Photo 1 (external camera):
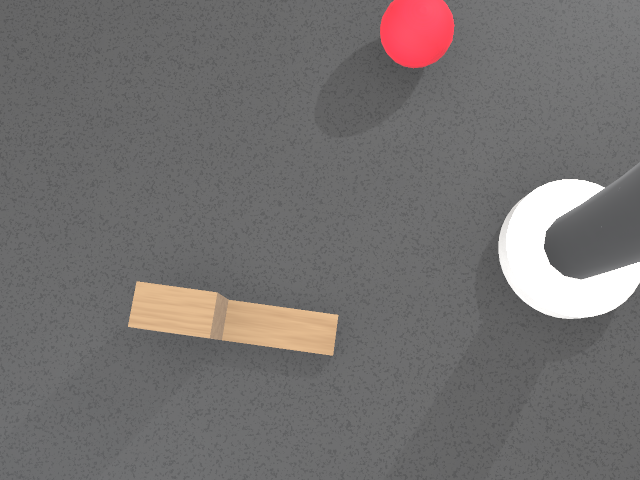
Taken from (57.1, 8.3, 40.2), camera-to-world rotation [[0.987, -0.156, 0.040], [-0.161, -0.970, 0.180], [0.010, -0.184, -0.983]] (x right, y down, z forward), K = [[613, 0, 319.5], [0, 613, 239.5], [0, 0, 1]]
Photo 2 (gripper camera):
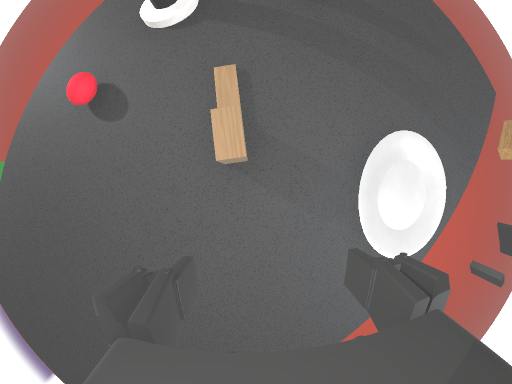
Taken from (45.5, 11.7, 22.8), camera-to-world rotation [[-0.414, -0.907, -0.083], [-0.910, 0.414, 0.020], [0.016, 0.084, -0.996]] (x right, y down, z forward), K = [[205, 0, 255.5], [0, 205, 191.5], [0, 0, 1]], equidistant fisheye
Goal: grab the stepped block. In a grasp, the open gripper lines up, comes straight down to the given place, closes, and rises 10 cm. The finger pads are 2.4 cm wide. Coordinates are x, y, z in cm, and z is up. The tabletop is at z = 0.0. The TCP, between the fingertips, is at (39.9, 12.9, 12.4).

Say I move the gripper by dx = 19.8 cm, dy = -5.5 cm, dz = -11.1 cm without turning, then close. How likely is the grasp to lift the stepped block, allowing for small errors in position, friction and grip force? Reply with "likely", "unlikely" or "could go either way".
unlikely

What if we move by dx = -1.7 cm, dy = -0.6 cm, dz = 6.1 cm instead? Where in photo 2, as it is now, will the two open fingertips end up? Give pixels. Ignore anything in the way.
(196, 378) and (416, 342)

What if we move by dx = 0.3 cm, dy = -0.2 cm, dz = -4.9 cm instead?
(211, 243) and (322, 238)

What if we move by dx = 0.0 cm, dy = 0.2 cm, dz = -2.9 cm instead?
(204, 257) and (327, 251)

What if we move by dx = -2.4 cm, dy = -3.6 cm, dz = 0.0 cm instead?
(270, 285) and (397, 267)
